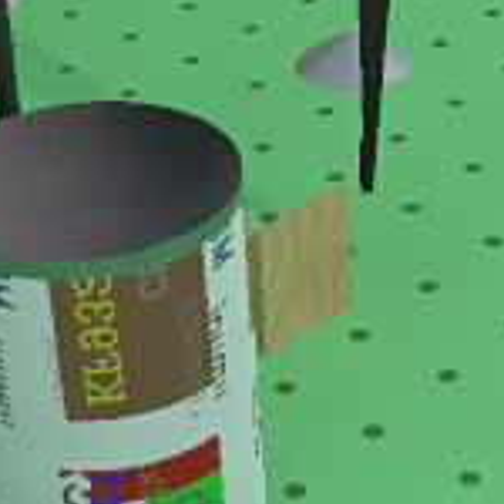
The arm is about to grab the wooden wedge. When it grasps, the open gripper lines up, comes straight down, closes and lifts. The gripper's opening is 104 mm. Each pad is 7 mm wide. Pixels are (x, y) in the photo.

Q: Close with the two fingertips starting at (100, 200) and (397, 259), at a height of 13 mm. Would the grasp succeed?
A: No.
